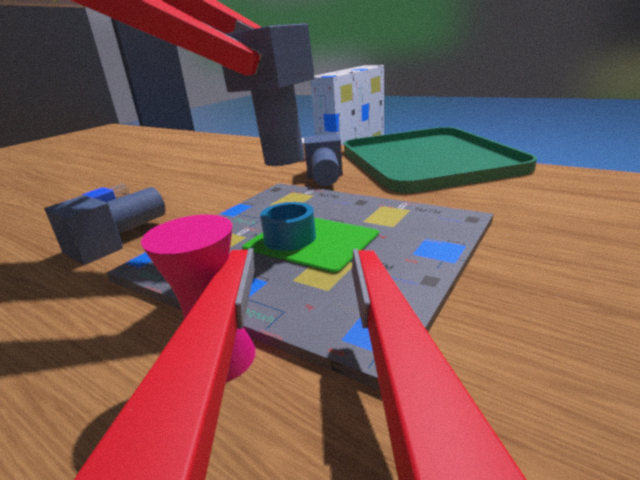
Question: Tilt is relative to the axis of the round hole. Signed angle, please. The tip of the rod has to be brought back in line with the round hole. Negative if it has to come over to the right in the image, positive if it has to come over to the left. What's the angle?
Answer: 3°

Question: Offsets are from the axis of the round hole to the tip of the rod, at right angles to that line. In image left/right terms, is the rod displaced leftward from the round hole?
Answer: No
